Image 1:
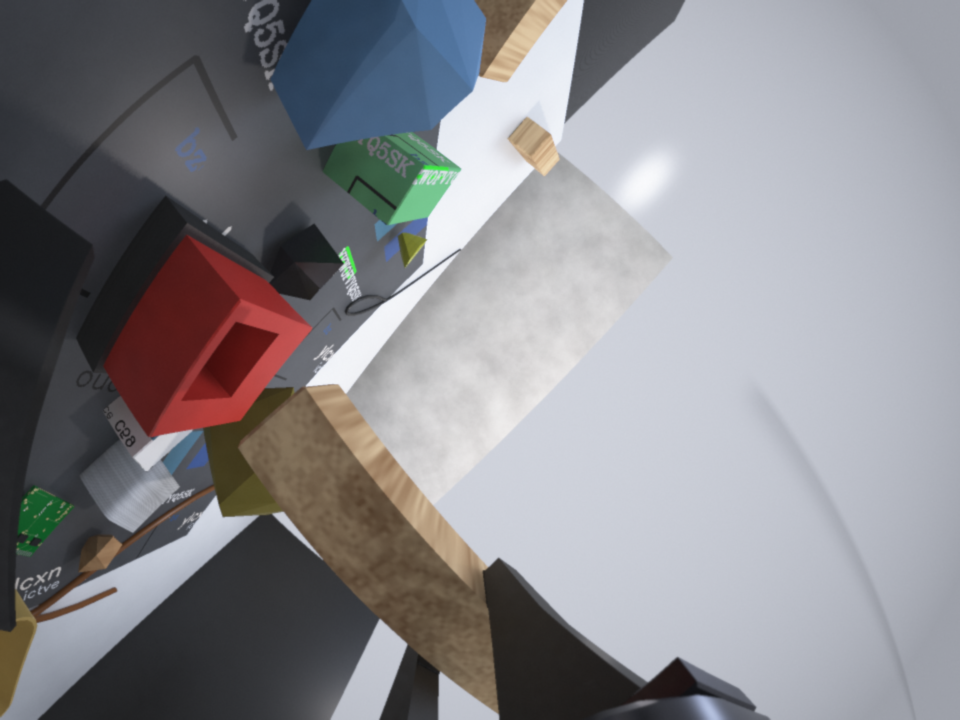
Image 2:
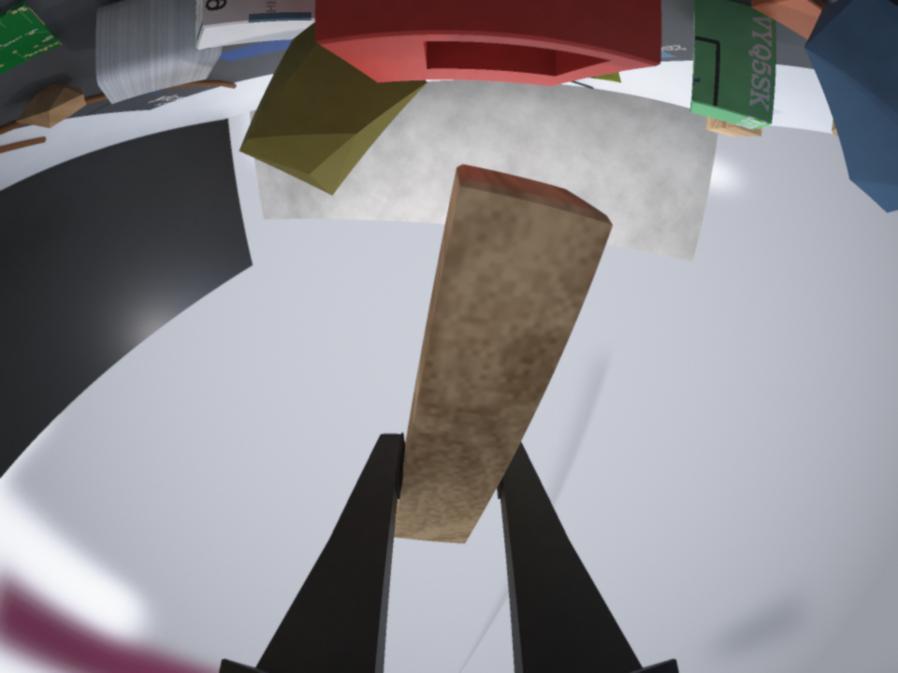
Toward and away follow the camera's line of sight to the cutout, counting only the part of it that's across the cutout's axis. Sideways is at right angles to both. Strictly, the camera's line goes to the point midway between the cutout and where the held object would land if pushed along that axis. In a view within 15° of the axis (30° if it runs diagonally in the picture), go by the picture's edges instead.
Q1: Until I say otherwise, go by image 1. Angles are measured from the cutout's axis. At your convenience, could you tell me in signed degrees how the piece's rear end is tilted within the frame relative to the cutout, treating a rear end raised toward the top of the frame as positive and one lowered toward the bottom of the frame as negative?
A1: -10°
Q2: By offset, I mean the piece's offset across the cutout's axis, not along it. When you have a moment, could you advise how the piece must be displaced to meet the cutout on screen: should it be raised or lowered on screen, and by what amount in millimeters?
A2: Lowered, 3.4 mm
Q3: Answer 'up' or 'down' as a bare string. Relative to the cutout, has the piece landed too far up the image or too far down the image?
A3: up
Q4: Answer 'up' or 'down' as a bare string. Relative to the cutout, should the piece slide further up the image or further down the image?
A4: down
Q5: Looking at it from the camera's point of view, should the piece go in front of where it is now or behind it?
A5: behind
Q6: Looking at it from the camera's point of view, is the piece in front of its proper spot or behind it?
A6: front
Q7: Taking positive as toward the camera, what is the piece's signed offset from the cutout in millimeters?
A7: +4.3 mm
